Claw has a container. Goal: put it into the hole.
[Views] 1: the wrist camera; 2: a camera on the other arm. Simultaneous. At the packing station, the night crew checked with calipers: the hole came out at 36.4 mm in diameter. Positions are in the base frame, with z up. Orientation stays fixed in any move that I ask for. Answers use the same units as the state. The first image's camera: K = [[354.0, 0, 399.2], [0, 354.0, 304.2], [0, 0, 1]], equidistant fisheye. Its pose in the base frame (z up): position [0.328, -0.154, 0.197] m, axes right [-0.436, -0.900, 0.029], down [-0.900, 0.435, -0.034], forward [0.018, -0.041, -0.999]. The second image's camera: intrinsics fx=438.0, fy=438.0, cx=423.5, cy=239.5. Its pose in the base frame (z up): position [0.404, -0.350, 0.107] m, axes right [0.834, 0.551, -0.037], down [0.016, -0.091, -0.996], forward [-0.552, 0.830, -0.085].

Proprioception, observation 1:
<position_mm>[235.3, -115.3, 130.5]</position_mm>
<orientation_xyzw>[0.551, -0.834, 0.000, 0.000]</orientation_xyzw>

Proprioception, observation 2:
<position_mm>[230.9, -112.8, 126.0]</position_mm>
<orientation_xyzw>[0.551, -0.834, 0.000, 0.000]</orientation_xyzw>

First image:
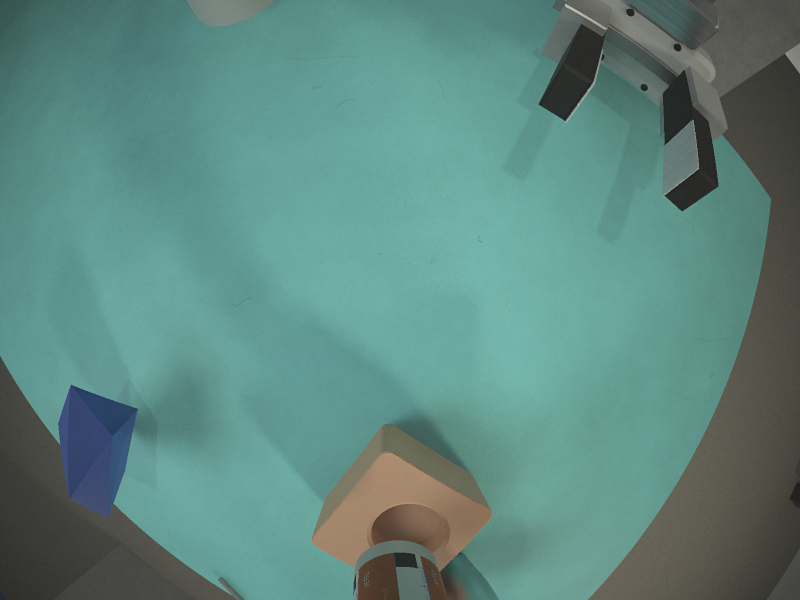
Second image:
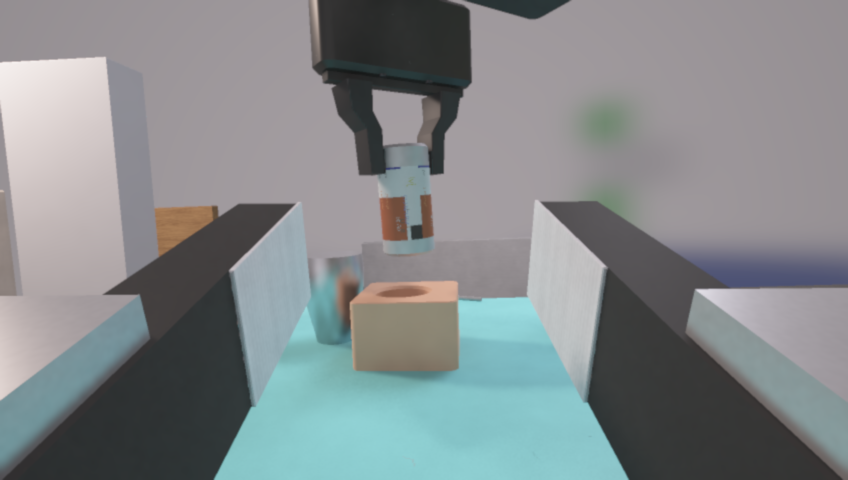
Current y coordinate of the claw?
-112.8
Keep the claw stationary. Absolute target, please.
[230.9, -112.8, 126.0]
